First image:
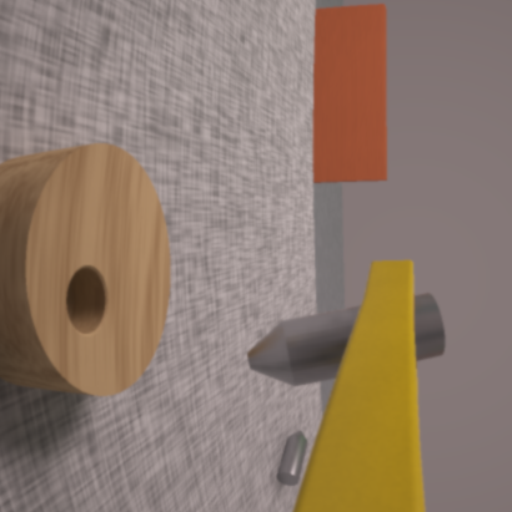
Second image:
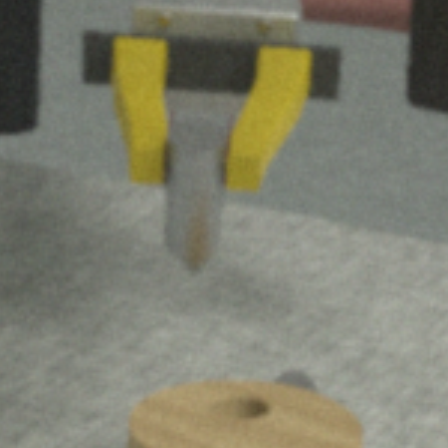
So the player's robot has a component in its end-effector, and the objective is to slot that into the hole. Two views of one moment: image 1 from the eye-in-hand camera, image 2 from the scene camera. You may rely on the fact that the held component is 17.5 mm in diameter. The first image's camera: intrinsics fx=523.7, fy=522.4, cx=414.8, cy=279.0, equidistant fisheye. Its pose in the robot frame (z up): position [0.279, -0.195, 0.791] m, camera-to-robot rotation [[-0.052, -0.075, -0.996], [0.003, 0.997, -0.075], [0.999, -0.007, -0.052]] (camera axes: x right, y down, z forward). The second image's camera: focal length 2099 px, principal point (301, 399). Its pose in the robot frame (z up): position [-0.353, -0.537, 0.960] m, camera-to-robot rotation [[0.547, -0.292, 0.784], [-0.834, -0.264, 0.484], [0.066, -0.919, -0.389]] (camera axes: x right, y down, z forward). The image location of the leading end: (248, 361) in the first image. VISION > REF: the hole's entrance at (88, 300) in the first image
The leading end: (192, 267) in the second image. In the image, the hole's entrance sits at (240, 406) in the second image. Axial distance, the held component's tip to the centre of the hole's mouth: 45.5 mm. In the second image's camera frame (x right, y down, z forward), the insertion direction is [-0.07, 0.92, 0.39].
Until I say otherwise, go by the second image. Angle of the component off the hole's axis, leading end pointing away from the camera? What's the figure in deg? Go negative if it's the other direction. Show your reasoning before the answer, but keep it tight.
If it were straight, the component would be seen about 71° from end-on
It's seen about 50° from end-on
Its back end leans 71 - 50 = 21° towards the camera, so its leading end points away from the camera
Answer: 21
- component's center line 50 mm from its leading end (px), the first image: (433, 324)
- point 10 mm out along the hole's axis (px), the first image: (116, 301)
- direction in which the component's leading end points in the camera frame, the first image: [-0.95, 0.17, -0.25]
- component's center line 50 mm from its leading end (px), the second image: (196, 135)
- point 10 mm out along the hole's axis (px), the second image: (242, 377)
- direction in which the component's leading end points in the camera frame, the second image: [-0.06, 0.73, 0.68]
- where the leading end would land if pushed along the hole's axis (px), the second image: (185, 402)
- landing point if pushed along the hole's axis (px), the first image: (107, 353)
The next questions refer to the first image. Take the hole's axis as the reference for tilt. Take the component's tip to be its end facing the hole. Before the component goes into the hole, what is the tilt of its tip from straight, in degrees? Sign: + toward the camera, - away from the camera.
+17°
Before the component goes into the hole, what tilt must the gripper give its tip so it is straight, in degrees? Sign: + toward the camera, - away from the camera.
-17°
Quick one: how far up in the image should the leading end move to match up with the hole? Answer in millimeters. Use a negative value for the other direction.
14.6
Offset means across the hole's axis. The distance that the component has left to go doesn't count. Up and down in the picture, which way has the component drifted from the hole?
Down
